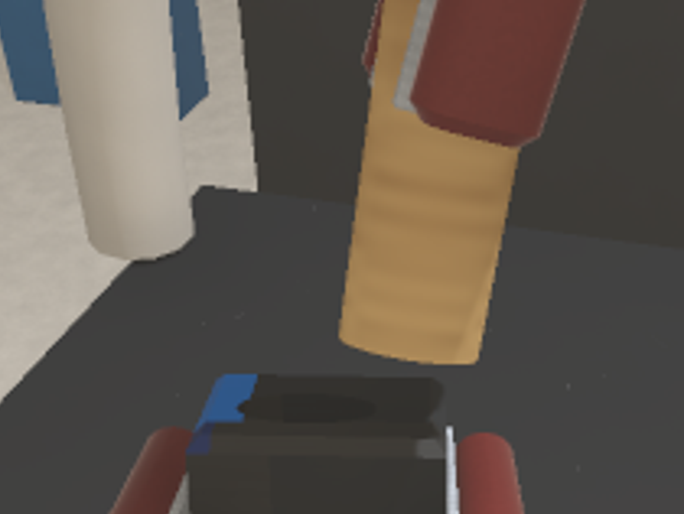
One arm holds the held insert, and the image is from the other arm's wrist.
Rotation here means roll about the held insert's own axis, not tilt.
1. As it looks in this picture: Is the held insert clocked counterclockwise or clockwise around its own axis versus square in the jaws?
clockwise

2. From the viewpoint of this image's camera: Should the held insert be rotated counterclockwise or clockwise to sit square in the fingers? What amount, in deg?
counterclockwise, 18.9 degrees

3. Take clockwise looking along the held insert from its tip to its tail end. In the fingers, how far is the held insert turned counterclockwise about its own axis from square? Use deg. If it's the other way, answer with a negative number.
18.9
